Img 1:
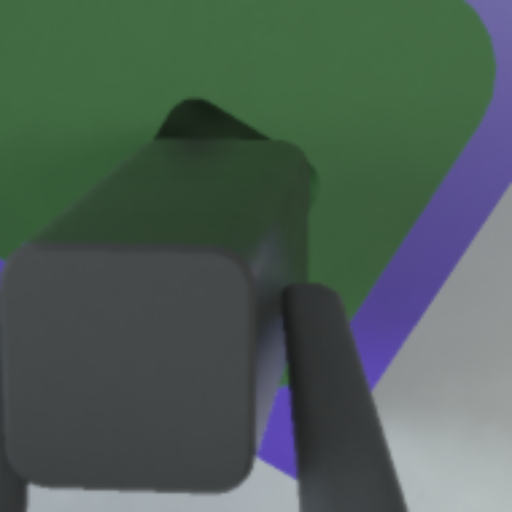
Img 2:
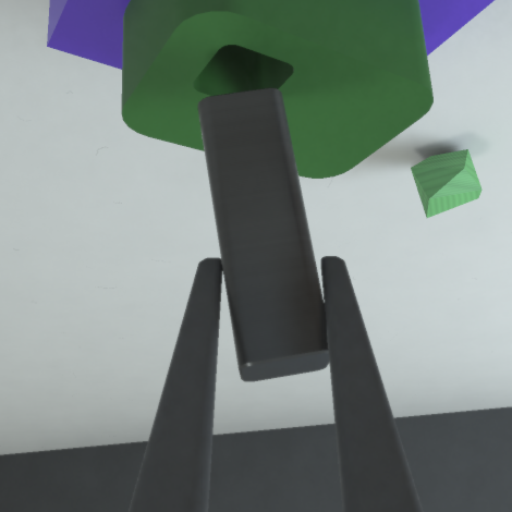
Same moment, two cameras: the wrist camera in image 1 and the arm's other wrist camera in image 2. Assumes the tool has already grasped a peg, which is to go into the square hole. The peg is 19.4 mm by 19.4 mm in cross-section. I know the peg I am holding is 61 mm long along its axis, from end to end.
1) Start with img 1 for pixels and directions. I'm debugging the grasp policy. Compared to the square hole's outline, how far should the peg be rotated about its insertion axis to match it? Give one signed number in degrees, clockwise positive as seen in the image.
32°

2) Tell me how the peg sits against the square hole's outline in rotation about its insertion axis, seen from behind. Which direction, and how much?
Counterclockwise, 32 degrees

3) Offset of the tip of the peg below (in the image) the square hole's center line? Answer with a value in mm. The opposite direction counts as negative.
0.5

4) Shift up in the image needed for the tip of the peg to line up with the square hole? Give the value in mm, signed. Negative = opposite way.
0.5

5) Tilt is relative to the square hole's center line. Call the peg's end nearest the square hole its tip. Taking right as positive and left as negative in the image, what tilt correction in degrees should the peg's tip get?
-7°

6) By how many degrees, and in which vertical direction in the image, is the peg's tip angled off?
2° down

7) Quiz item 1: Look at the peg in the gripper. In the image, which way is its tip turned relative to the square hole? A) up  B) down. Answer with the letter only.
B
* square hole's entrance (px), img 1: (213, 204)
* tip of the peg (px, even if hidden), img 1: (220, 227)
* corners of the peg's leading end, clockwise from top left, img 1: (137, 142), (305, 144), (303, 310), (139, 306)
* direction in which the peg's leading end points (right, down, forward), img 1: [0.13, -0.26, 0.96]
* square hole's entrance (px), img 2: (242, 78)
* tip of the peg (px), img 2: (241, 114)
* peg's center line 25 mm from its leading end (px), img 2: (258, 210)
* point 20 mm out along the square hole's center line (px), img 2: (246, 150)
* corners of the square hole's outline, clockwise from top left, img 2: (225, 40), (299, 67), (257, 110), (188, 88)
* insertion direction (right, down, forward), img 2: [-0.06, -0.94, 0.33]
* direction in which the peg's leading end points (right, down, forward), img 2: [-0.17, -0.94, 0.29]
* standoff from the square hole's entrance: 10.5 mm
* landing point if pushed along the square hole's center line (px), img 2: (239, 76)
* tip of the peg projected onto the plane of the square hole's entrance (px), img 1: (221, 208)

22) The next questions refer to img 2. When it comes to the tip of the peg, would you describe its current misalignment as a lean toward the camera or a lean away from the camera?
Toward

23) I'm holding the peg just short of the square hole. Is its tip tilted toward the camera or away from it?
Toward the camera.
